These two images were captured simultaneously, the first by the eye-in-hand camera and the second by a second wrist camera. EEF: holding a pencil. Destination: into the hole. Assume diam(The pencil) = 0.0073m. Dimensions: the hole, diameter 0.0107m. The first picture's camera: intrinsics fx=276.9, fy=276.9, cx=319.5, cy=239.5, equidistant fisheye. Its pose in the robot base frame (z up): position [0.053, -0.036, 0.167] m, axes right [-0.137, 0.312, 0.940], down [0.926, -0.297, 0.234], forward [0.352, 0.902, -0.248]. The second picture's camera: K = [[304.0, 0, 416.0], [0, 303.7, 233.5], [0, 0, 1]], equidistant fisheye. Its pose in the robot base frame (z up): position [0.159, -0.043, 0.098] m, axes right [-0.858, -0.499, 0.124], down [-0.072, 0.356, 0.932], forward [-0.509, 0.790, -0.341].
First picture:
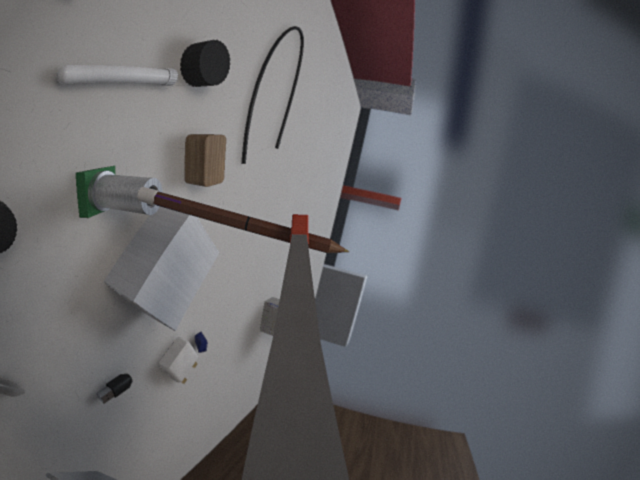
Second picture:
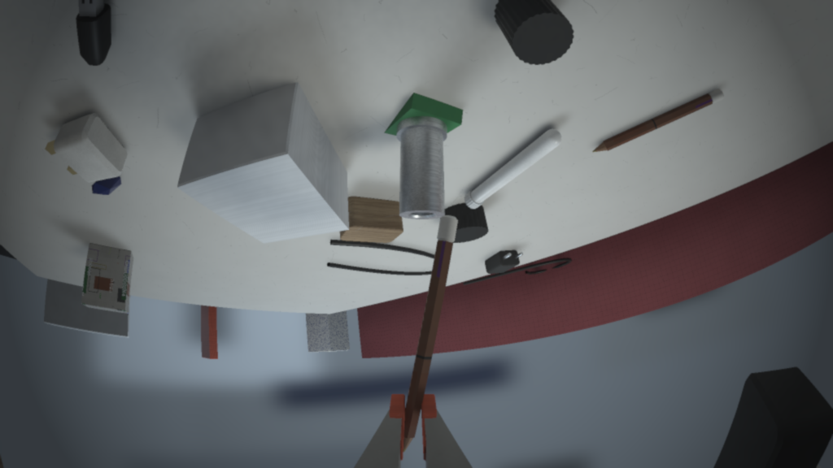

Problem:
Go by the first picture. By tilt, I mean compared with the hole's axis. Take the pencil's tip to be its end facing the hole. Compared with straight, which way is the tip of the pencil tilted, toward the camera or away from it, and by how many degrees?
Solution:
Toward the camera, 8°

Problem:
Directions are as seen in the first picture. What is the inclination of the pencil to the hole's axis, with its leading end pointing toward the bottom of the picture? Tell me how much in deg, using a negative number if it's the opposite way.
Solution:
-7

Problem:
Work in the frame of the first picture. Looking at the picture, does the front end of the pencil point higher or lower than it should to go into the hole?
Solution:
higher

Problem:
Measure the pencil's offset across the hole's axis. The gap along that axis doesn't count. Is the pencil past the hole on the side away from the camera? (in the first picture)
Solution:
No

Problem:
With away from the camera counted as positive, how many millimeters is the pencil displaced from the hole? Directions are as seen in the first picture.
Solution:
-14.5 mm
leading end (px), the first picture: (140, 193)
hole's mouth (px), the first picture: (152, 196)
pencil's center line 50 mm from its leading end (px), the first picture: (231, 219)
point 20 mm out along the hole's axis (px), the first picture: (182, 200)
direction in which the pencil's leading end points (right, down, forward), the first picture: [-0.96, -0.27, -0.12]
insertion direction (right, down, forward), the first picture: [-0.99, -0.15, 0.02]
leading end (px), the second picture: (449, 216)
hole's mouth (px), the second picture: (422, 215)
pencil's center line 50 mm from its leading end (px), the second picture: (427, 337)
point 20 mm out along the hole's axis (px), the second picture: (422, 260)
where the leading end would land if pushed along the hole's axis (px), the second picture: (449, 210)
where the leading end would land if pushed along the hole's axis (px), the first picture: (136, 193)

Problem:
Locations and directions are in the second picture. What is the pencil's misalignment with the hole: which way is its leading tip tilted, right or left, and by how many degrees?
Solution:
Right, 10 degrees

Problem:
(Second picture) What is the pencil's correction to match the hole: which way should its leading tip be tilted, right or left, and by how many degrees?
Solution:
Left, 10 degrees

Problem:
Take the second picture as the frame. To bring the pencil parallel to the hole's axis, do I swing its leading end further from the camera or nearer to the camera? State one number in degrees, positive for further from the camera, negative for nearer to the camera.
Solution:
-1
